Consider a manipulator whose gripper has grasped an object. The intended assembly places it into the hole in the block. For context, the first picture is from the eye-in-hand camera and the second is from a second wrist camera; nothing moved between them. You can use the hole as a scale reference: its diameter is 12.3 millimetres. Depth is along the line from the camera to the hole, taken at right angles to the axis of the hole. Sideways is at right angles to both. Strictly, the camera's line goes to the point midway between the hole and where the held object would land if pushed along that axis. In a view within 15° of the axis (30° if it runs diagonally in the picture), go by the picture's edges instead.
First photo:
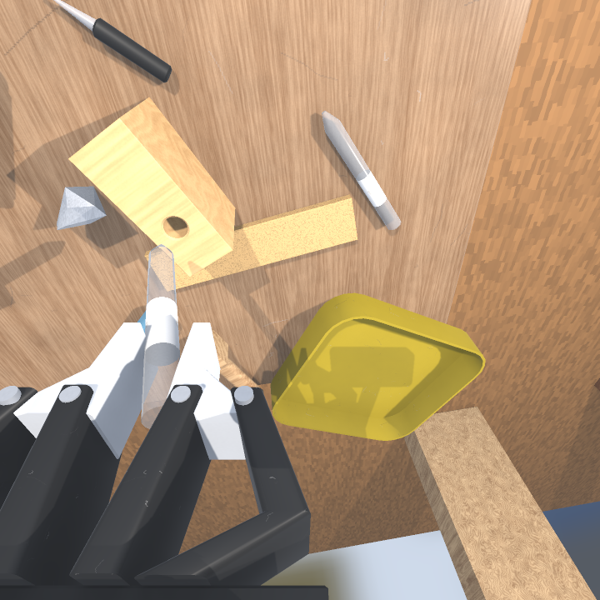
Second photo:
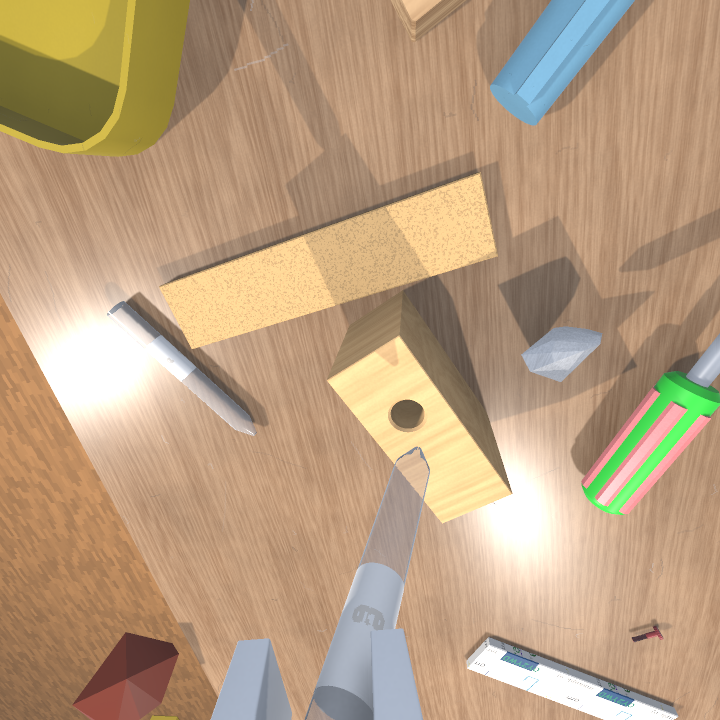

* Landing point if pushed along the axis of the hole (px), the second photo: (416, 416)
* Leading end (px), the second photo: (417, 449)
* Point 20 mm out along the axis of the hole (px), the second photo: (406, 449)
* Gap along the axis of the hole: 19 mm
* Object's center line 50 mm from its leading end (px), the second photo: (376, 591)
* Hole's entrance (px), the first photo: (175, 228)
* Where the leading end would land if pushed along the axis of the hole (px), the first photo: (168, 228)
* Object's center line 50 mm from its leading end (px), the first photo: (161, 312)

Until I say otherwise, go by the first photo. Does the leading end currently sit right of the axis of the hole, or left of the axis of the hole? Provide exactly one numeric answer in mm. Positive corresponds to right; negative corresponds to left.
-3
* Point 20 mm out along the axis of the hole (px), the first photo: (168, 247)
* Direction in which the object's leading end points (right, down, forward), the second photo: [0.30, -0.40, 0.87]
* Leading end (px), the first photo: (161, 246)
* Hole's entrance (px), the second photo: (407, 415)
